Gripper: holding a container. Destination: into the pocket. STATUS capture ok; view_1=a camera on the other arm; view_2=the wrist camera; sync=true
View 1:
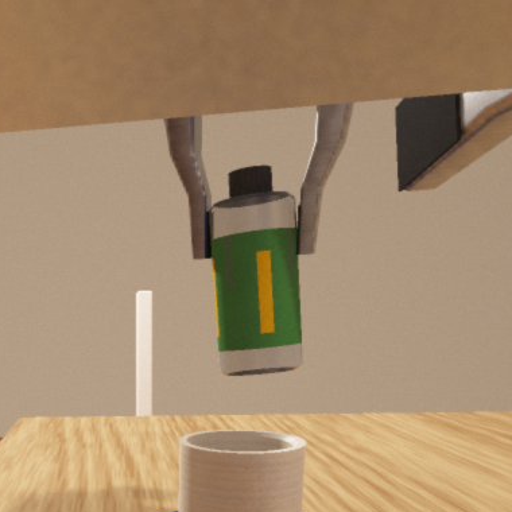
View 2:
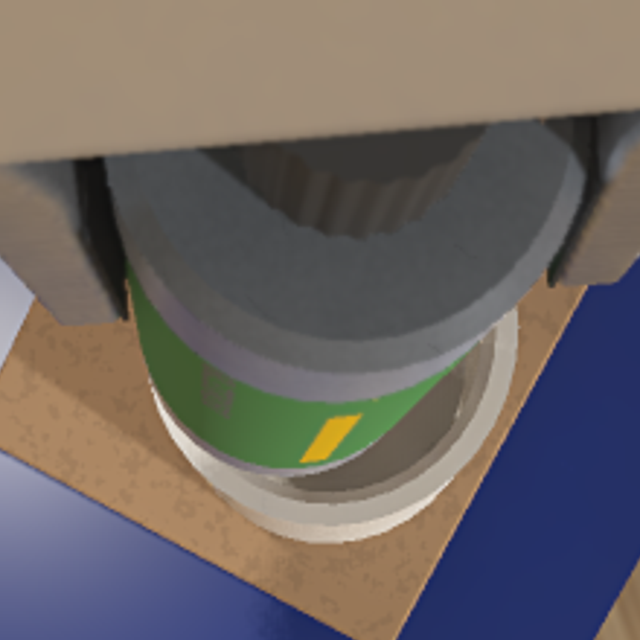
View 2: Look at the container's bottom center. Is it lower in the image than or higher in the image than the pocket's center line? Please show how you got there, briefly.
Bottom at (282, 333), pocket at (330, 335)
Gap along the axis ≈ 31.6 mm
Pushed straight in, it lands at (288, 378)
Its miss has a component of 42.3 px toward the bottom of the picture
Scale that way ≈ 6.72 px/mm
Offset = 42.3 / 6.72 = 6.3 mm
Answer: Lower
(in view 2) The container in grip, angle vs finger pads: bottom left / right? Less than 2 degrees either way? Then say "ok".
Left
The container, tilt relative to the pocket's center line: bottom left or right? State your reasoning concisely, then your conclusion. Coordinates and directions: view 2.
Bottom at (282, 333)
50 mm back along its center line: (319, 213)
If it were straight, that would be at (265, 213)
The difference has a component of 53.7 px right
At about 10.88 px/mm, that's 53.7 / 10.88 = 4.9 mm
Its back end leans asin(4.9 / 50) = 6° that way, so its bottom points left
Answer: Left
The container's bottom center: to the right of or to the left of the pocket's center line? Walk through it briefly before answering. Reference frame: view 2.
Bottom at (282, 333), pocket at (330, 335)
Gap along the axis ≈ 31.6 mm
Pushed straight in, it lands at (288, 378)
Its miss has a component of 41.0 px left
Scale that way ≈ 6.48 px/mm
Offset = 41.0 / 6.48 = 6.3 mm
Answer: Left
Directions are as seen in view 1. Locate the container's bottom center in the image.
(261, 371)
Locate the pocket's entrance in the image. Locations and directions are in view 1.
(241, 440)
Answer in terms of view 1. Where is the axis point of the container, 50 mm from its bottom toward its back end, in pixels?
(254, 258)
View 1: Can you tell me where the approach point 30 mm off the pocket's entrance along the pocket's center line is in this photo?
(244, 375)
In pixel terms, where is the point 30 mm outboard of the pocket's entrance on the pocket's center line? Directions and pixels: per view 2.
(331, 285)
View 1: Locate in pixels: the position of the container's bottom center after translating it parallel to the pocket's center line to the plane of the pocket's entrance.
(258, 438)
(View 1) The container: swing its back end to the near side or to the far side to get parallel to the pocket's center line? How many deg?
Near side, 1 degree
